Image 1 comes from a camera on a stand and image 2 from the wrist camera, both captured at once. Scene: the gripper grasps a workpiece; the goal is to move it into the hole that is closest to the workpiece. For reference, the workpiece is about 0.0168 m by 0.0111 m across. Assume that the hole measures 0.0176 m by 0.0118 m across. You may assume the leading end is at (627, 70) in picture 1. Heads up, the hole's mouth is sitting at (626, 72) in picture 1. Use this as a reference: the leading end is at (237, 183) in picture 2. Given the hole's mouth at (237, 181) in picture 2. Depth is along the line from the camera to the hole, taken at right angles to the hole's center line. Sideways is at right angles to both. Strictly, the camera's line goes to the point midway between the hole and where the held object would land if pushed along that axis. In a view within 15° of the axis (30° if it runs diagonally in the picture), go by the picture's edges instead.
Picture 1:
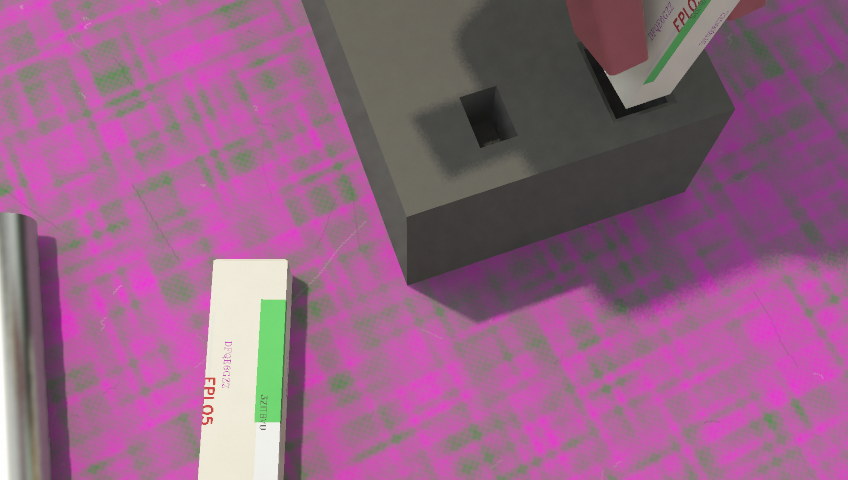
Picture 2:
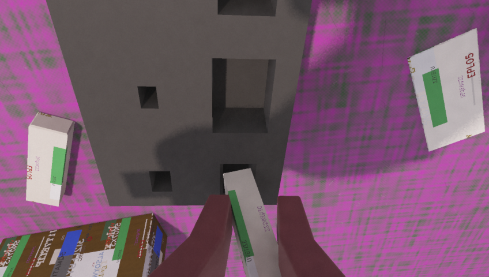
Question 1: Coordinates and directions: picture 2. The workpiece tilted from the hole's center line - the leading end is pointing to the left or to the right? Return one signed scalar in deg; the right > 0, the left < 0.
-11
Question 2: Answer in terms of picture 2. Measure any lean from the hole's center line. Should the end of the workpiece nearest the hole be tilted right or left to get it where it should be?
right
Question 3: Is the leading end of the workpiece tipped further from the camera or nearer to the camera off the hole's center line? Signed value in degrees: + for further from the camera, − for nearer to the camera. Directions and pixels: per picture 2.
-1
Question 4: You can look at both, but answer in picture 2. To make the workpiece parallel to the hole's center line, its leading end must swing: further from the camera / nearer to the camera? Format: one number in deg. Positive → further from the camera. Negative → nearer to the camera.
1
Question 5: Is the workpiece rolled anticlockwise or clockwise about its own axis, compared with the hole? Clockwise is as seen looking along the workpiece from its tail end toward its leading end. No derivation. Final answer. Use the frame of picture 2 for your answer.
Anticlockwise
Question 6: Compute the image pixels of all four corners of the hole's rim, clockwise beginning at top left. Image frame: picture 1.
(584, 46), (635, 30), (669, 99), (617, 116)
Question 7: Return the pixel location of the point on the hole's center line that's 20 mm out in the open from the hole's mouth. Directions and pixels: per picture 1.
(645, 21)
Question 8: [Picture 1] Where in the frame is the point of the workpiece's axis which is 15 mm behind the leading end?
(654, 28)
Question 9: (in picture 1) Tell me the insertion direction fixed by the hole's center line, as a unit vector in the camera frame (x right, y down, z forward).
[-0.02, 0.35, 0.94]
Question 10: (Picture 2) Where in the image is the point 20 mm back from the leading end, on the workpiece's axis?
(249, 223)
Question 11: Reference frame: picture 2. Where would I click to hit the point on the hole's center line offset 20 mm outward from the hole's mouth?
(239, 221)
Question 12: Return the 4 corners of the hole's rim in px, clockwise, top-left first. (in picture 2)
(223, 166), (253, 166), (250, 195), (222, 195)
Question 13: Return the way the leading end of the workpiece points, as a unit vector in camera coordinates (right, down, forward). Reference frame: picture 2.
[-0.24, -0.64, 0.73]
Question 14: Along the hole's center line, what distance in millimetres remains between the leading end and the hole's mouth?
1.2 mm
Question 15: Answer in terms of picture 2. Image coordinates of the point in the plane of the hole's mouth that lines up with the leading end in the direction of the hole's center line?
(237, 181)
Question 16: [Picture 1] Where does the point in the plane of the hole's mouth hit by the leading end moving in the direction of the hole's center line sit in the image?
(626, 72)
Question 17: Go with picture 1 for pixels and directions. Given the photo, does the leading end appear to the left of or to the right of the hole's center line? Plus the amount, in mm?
Right, 0.1 mm
